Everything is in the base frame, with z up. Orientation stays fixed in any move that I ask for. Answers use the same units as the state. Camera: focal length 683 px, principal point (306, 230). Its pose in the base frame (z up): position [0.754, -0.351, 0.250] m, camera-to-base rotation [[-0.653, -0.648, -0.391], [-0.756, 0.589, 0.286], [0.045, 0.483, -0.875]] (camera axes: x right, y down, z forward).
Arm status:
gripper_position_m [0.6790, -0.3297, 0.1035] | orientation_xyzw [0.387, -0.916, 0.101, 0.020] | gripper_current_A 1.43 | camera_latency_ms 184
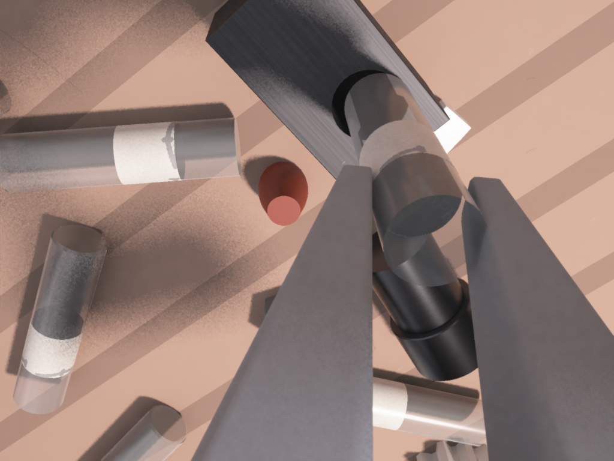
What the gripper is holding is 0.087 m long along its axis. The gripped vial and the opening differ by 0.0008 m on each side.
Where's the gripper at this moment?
[0.6790, -0.3297, 0.1035]
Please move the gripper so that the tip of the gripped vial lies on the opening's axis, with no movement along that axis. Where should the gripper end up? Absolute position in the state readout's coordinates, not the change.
[0.6807, -0.3271, 0.1035]
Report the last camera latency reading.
184 ms
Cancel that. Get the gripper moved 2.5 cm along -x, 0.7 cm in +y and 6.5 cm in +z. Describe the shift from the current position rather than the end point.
[-0.0250, 0.0070, 0.0650]
